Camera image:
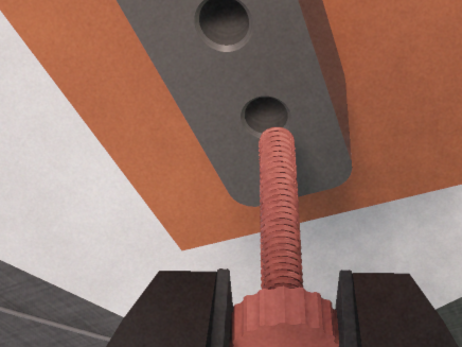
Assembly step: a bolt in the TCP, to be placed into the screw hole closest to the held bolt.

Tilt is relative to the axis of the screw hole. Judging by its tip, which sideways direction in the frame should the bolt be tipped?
Right
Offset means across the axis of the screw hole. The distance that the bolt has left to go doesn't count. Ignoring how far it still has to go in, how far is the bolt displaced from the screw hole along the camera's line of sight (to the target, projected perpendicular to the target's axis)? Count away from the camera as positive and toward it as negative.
-1.4 mm
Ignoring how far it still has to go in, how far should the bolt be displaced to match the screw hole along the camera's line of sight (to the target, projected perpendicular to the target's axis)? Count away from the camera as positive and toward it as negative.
+1.4 mm
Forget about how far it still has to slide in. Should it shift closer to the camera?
No
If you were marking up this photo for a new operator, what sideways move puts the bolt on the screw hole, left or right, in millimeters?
Left, 1.9 mm
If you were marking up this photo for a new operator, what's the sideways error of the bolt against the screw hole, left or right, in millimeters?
Right, 1.9 mm
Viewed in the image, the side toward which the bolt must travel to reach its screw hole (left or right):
Left
